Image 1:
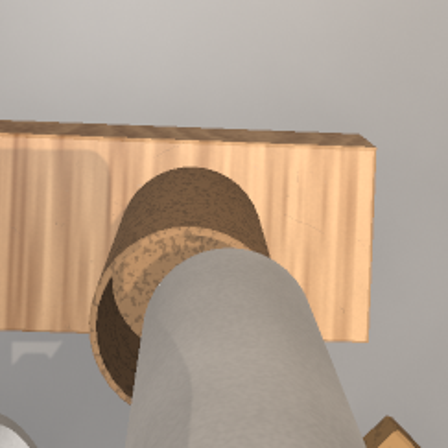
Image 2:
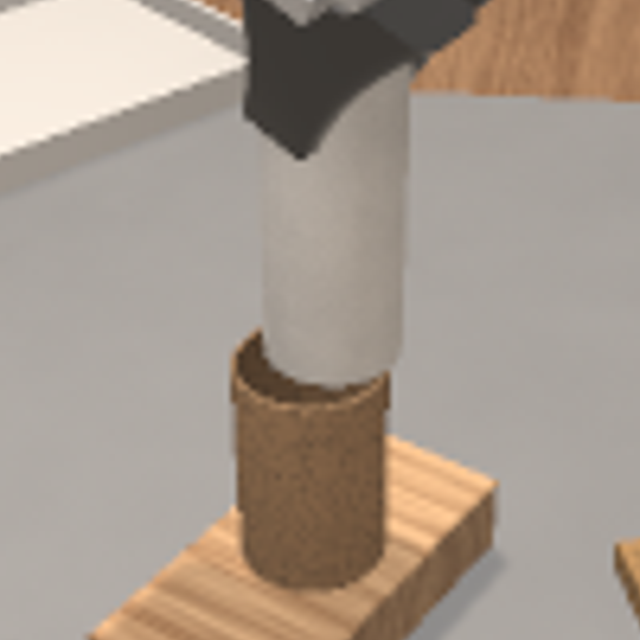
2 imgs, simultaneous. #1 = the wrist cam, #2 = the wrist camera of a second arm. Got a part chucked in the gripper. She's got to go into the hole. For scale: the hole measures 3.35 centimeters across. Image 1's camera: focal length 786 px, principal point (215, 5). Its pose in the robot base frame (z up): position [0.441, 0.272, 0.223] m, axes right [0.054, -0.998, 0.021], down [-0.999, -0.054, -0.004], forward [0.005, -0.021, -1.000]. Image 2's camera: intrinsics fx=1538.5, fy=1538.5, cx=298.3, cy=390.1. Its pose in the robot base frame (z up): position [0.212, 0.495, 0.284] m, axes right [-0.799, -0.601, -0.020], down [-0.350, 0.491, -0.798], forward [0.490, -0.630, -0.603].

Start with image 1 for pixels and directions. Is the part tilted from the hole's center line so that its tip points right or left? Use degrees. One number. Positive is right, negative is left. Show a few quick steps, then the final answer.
Tip at (228, 333)
30 mm back along its center line: (238, 420)
If it were straight, that would be at (236, 419)
The difference has a component of 2.2 px right
At about 6.89 px/mm, that's 2.2 / 6.89 = 0.3 mm
Its back end leans asin(0.3 / 30) = 1° that way, so its tip points left
Answer: -1

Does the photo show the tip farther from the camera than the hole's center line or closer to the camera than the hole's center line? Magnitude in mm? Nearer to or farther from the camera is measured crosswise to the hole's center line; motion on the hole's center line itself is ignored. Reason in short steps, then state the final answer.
Image 1: tip at (228, 333), hole at (187, 325)
Image 2: tip at (332, 345), hole at (309, 360)
Let g be the gap along the axis, d the offset away from image 1's camera, and s the offset to the right in image 1
s ≈ 7.5 mm
In image 1 it looks 1.2 mm out along the axis: 0.37 g + 0.93 d - 0.06 s = 1.2
In image 2 it looks 3.5 mm out along the axis: 0.81 g - 0.32 d + 0.49 s = 3.5
Solving: g = 0.4 mm, d = 1.6 mm
Answer: 1.6 mm farther
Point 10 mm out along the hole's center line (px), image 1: (186, 349)
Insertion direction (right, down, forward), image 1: [-0.02, 0.00, 1.00]
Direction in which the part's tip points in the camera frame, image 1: [-0.03, 0.00, 1.00]
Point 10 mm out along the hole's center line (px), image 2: (309, 324)
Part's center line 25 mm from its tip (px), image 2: (333, 251)
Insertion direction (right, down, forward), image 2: [0.02, 0.80, 0.60]
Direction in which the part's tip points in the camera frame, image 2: [0.01, 0.80, 0.60]
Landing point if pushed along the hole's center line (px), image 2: (332, 346)
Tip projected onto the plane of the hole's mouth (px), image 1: (228, 333)

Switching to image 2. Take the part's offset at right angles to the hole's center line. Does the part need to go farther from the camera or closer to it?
Closer to the camera, by 5.5 mm.

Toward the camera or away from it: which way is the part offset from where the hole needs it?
Away

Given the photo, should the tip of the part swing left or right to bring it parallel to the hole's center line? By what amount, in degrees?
1° right
